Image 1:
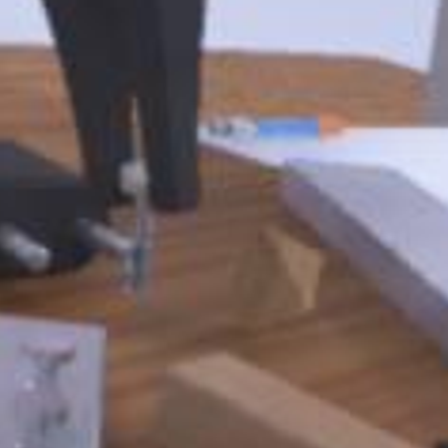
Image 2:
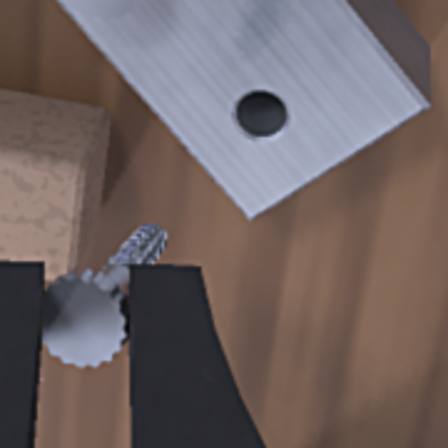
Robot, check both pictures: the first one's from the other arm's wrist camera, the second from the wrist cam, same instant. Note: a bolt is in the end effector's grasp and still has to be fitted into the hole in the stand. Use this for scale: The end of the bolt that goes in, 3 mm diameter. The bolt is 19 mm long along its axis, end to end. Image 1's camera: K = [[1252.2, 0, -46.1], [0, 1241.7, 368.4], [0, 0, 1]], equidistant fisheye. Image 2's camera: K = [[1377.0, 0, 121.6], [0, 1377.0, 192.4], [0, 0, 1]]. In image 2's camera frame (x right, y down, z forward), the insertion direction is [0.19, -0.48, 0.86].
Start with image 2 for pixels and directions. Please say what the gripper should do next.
Swing the bolt's back end 9° right and 10° farther from the camera, pivoting on its tip. Shift the bolt 6 mm right and 10 mm closer to the camera. Then guide it straight in.
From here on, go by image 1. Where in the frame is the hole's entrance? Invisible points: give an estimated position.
[51, 339]
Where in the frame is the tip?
[135, 289]
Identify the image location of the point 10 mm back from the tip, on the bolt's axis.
[140, 231]
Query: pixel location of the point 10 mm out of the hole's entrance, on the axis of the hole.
[58, 277]
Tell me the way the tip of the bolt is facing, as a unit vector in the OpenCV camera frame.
[0.00, 0.81, 0.58]
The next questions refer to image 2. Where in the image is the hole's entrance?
[261, 115]
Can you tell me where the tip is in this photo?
[151, 238]
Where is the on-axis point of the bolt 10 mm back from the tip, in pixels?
[117, 278]
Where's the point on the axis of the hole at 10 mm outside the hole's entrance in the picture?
[248, 168]
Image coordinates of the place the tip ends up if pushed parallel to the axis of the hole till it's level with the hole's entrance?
[168, 188]
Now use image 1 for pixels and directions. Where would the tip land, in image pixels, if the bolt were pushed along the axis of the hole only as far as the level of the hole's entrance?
[128, 346]
